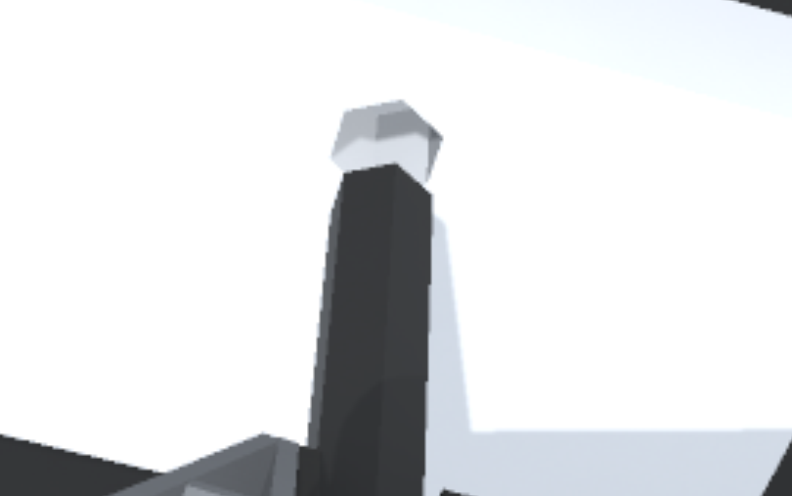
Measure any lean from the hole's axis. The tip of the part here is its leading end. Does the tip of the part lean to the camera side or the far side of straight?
It leans to the camera side, by 2°.
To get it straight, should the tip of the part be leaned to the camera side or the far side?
Lean it 2° to the far side.
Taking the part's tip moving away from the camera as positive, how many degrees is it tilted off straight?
-2°
